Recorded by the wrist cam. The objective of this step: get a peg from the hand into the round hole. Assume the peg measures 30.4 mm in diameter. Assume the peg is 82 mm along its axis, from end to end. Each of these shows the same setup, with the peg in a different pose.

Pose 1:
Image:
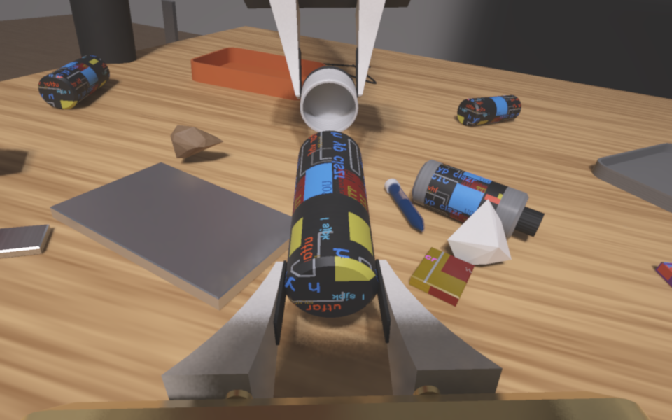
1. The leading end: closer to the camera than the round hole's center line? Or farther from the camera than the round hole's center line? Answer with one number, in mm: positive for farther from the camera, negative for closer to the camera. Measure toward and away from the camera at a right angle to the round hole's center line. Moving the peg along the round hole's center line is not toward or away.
0.1
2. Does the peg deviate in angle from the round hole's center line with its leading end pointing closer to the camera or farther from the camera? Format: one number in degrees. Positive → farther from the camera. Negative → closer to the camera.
0
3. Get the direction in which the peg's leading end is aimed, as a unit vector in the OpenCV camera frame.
[-0.02, -0.64, 0.77]
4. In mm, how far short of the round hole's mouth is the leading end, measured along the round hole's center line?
52.6 mm

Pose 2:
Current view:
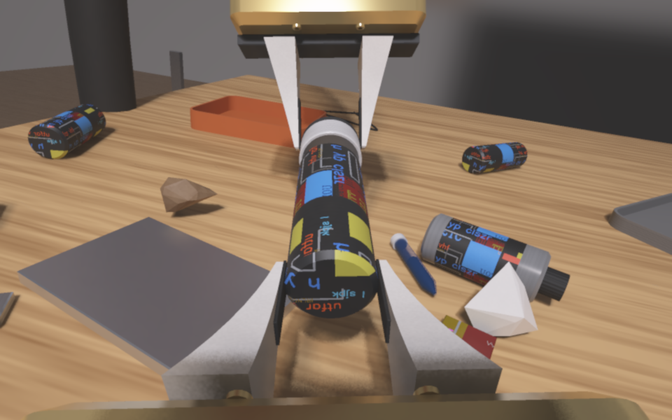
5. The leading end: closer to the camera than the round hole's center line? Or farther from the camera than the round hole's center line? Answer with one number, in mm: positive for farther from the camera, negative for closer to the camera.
-5.0
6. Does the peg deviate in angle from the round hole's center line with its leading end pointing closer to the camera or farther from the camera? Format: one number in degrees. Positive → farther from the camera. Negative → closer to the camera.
0
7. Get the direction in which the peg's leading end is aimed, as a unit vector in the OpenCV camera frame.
[-0.02, -0.55, 0.83]
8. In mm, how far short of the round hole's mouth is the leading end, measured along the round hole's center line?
19.0 mm

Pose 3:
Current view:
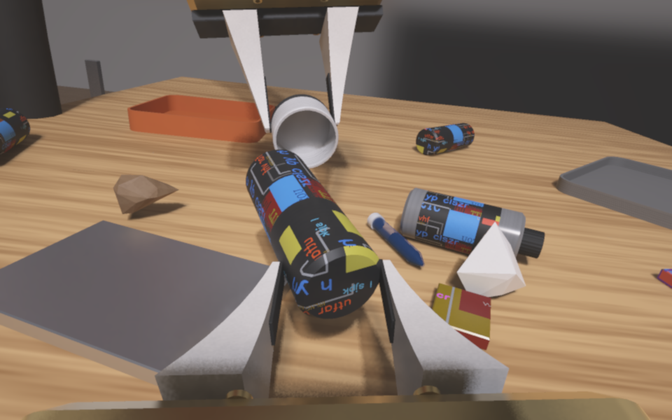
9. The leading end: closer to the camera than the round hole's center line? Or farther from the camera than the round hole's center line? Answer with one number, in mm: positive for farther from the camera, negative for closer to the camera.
7.4
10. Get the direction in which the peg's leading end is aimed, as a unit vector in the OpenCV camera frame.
[-0.38, -0.50, 0.78]
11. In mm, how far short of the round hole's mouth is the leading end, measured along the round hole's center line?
19.0 mm

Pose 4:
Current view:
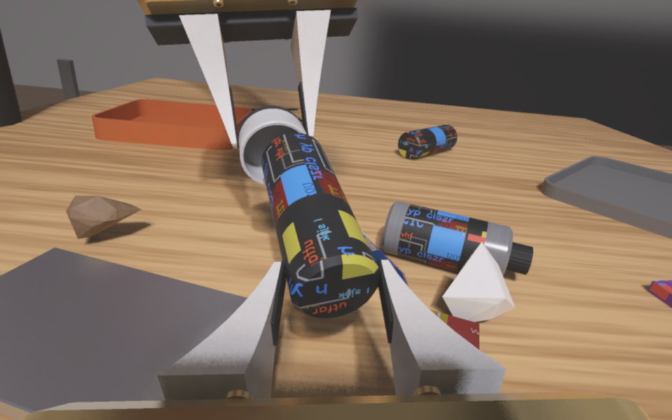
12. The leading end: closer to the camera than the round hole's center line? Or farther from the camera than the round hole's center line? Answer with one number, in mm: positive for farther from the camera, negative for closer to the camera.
3.1
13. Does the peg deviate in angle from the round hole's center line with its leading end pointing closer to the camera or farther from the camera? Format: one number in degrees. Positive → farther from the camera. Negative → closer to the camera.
-6
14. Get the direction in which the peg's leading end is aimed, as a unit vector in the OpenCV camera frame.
[-0.26, -0.62, 0.74]
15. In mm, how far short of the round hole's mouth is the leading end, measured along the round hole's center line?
1.5 mm

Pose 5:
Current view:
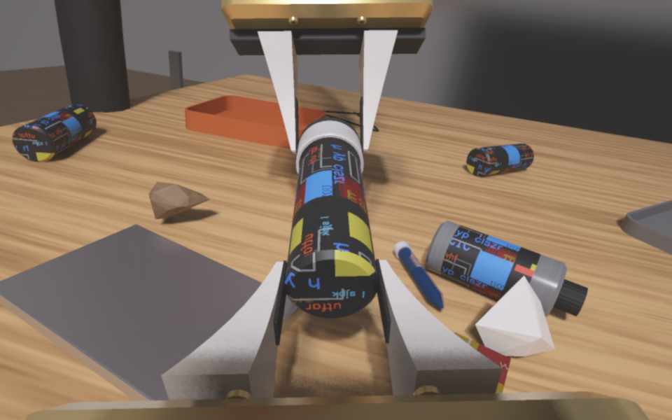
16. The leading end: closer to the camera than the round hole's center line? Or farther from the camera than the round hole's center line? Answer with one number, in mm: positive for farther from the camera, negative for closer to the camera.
0.0
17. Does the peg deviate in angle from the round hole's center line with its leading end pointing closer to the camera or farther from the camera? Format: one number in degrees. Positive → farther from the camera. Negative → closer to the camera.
0
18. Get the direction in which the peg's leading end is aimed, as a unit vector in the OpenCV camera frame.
[-0.02, -0.55, 0.83]
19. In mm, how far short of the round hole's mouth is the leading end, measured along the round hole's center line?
4.0 mm

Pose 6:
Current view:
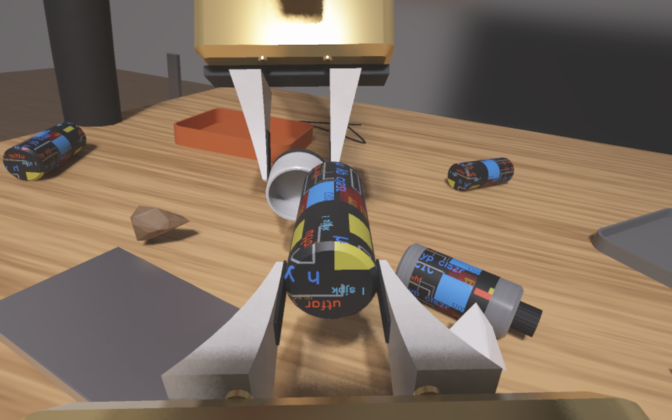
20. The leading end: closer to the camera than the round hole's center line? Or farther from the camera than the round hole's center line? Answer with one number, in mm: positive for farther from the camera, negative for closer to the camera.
-9.4
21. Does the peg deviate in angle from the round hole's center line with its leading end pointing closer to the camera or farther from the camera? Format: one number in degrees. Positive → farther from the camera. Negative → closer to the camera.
8
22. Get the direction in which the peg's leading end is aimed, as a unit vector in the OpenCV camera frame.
[0.00, -0.43, 0.90]
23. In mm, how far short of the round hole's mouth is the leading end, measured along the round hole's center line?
6.2 mm

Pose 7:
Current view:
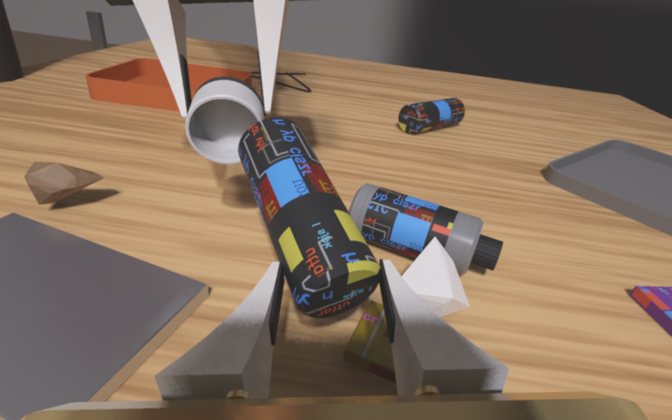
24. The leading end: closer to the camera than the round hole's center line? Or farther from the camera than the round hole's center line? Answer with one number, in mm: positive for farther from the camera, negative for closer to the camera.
0.9
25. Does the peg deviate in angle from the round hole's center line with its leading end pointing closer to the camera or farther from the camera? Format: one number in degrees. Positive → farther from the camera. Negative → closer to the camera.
-7
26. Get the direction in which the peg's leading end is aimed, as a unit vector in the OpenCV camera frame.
[-0.39, -0.70, 0.60]
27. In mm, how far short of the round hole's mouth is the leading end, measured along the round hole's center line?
5.4 mm

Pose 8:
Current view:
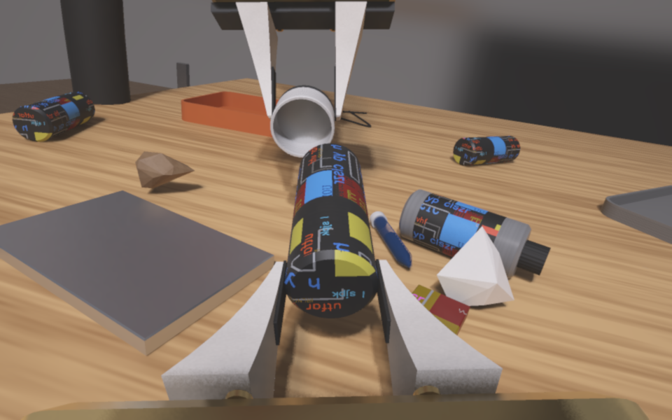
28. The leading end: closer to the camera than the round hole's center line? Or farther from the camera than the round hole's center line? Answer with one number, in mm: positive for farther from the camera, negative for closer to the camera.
10.7
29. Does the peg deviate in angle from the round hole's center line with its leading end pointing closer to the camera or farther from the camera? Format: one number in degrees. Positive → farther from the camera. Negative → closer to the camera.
-2
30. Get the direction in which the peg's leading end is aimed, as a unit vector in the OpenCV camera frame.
[-0.02, -0.55, 0.83]
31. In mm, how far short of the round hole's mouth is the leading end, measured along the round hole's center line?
24.6 mm
